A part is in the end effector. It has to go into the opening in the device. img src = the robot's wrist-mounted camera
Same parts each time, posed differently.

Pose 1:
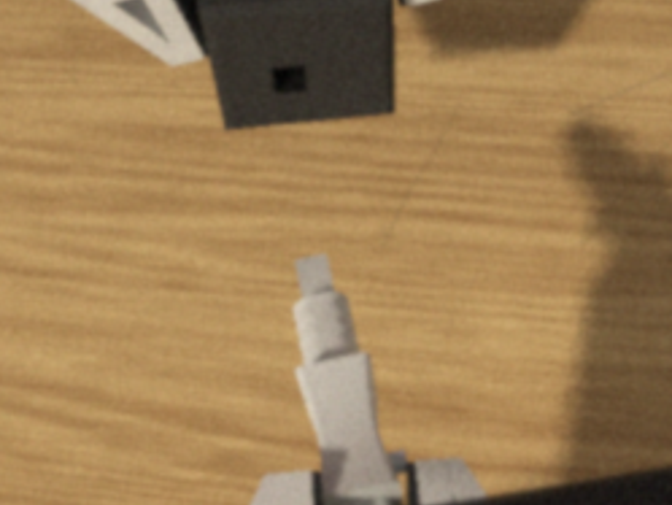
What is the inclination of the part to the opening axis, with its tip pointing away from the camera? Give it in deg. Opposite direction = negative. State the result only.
1.5
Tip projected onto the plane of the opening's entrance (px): (294, 99)
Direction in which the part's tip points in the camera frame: [-0.21, -0.84, 0.49]
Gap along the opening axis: 29.7 mm

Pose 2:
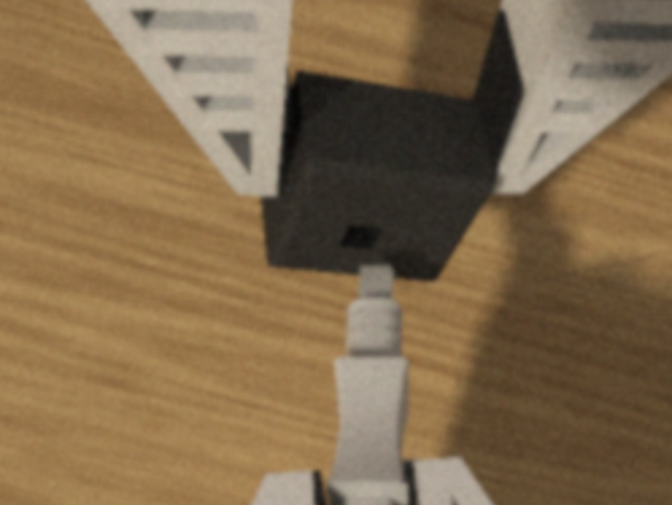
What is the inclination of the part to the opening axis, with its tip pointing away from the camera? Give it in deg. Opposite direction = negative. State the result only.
7.9
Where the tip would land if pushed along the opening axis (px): (370, 237)
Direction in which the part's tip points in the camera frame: [0.01, -0.82, 0.58]
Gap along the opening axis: 6.2 mm

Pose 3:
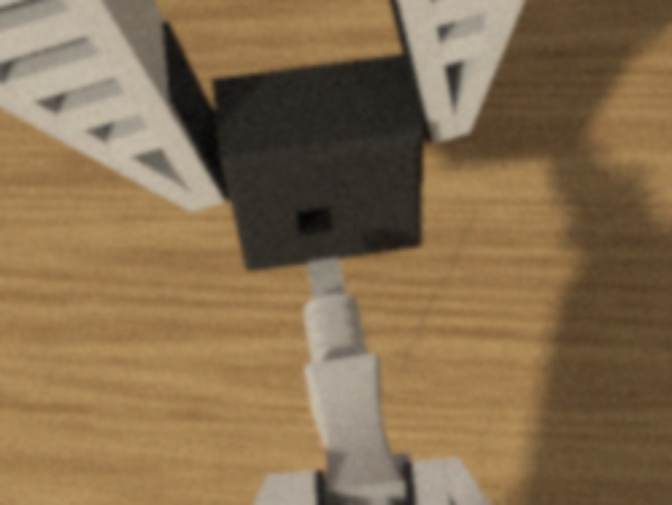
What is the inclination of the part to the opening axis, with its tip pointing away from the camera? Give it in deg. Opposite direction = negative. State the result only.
-0.1
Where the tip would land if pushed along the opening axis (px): (315, 220)
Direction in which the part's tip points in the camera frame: [-0.18, -0.83, 0.52]
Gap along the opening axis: 8.5 mm

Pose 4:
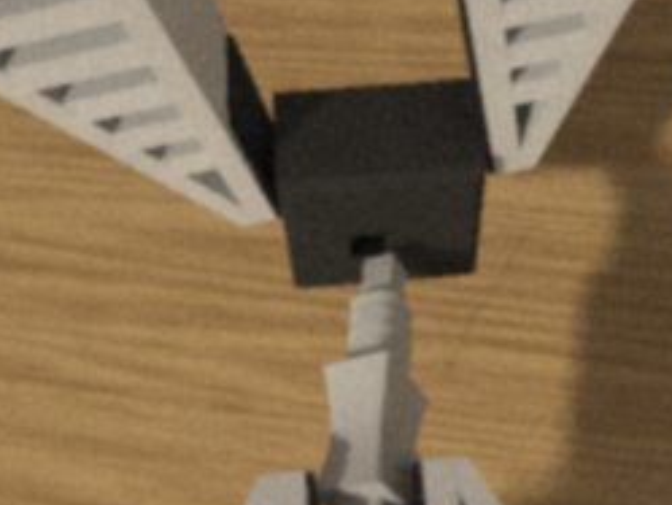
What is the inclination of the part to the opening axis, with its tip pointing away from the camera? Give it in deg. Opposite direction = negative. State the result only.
3.9
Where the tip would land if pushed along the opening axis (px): (383, 246)
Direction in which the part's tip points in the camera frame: [0.04, -0.85, 0.53]
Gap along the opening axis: 3.1 mm

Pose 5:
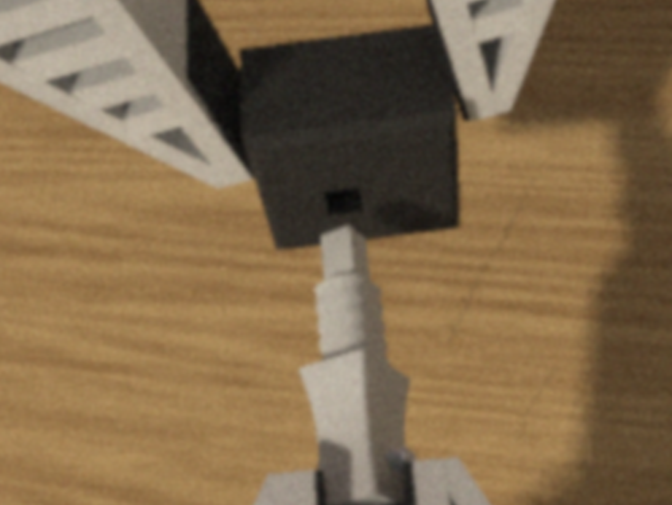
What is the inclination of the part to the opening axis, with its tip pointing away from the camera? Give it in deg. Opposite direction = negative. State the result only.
-7.9
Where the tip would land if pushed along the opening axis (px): (339, 196)
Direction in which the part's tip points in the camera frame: [-0.10, -0.93, 0.35]
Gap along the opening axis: 6.5 mm

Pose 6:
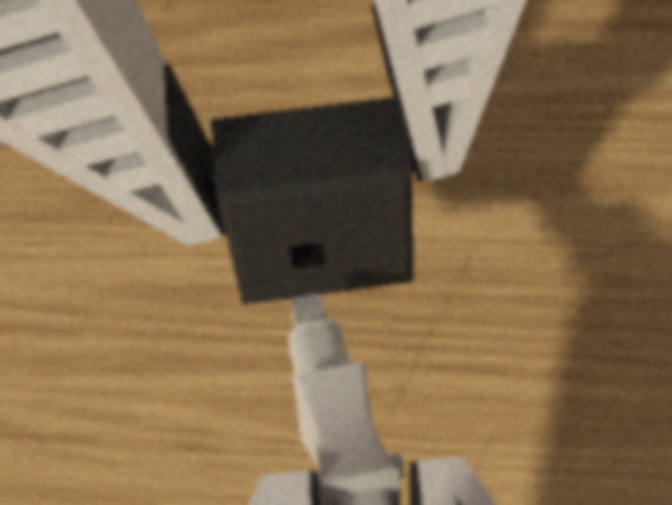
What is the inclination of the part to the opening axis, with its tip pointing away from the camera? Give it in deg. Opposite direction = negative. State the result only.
8.6
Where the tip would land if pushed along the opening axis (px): (299, 262)
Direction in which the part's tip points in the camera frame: [-0.24, -0.70, 0.67]
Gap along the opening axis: 8.1 mm

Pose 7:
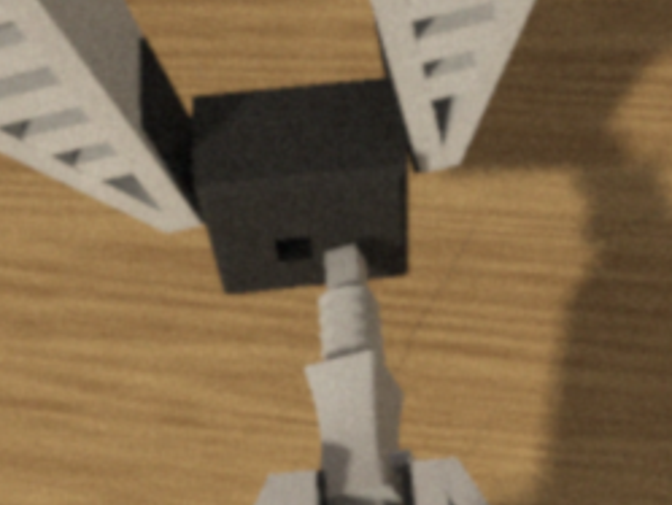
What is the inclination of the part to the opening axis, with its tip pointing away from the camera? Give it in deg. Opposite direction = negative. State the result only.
-0.9
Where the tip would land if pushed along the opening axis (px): (343, 243)
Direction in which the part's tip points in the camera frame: [-0.10, -0.88, 0.47]
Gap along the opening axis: 2.2 mm

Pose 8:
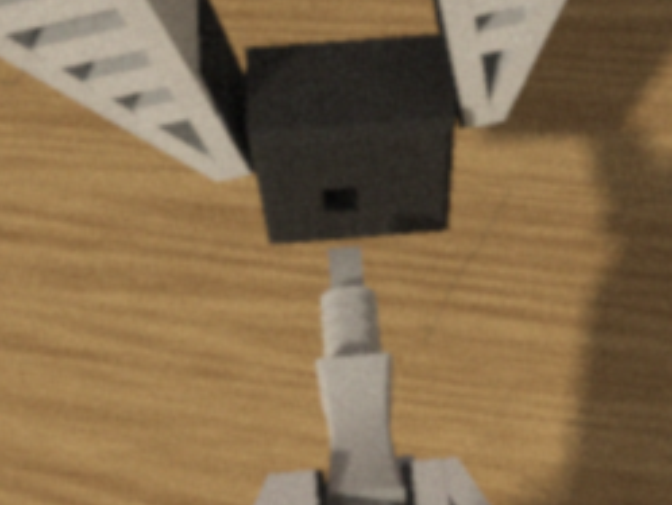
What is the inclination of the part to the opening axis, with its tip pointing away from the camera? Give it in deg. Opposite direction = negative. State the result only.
0.0
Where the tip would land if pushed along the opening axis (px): (340, 200)
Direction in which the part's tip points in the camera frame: [-0.10, -0.88, 0.47]
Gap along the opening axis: 9.2 mm
